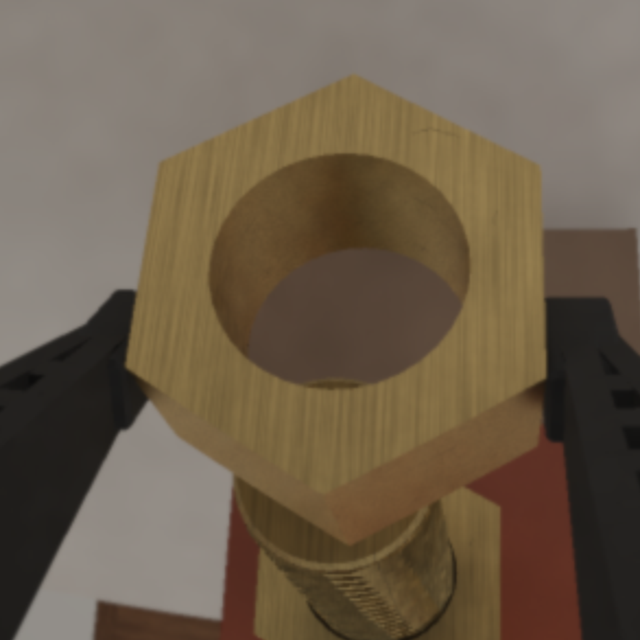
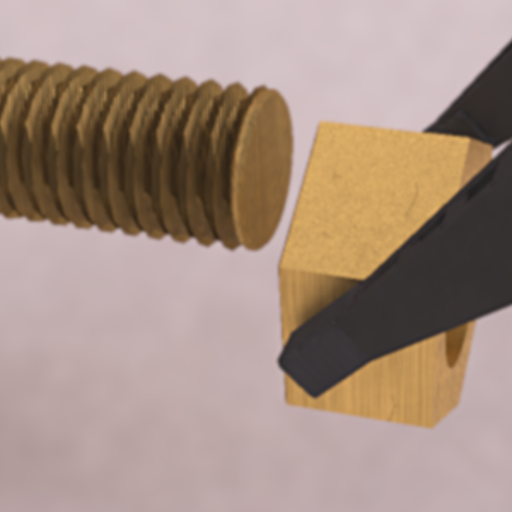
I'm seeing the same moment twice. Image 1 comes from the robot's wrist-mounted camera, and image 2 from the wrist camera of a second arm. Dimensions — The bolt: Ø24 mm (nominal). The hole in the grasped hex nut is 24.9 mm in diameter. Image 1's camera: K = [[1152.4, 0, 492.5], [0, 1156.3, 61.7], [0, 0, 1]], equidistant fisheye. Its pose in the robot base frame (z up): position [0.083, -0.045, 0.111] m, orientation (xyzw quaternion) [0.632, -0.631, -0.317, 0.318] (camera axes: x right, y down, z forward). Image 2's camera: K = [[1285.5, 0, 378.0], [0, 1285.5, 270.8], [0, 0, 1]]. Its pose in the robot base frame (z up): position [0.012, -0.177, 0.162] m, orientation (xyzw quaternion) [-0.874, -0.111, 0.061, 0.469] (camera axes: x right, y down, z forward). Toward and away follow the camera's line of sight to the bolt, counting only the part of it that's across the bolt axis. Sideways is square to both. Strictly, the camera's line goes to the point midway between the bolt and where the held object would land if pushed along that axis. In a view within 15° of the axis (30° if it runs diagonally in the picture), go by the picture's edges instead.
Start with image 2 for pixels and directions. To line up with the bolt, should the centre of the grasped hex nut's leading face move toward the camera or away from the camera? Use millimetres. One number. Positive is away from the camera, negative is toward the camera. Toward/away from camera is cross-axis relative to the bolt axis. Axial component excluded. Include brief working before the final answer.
Image 2: leading end at [323, 260], bolt at [269, 171]
Image 1: leading end at [359, 348], bolt at [332, 470]
Let g be the gap along the axis, d the offset away from image 2's camera, and s the offset downward in image 2
s ≈ 11.5 mm
In image 2 it looks 9.1 mm out along the axis: 0.95 g + 0.3 d - 0.01 s = 9.1
In image 1 it looks 11.1 mm out along the axis: 0.31 g + 0.81 d + 0.5 s = 11.1
Solving: g = 8.7 mm, d = 3.3 mm
So: -3.3
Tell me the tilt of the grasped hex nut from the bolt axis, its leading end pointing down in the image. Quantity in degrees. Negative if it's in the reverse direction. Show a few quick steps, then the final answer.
Leading end at [323, 260]
10 mm back along its center line: [391, 269]
If it were straight, that would be at [391, 269]
The difference has a component of 0.1 px down in the image
At about 7.1 px/mm, that's 0.1 / 7.1 = 0.0 mm
Its rear end leans asin(0.0 / 10) = 0° that way
So: 0
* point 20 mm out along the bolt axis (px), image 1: [306, 411]
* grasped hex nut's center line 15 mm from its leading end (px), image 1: [344, 290]
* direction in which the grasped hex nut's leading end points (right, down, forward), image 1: [0.00, 0.60, 0.80]
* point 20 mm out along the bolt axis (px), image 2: [407, 188]
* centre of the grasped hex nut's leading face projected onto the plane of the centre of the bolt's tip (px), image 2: [266, 252]
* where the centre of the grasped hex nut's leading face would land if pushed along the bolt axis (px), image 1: [367, 377]
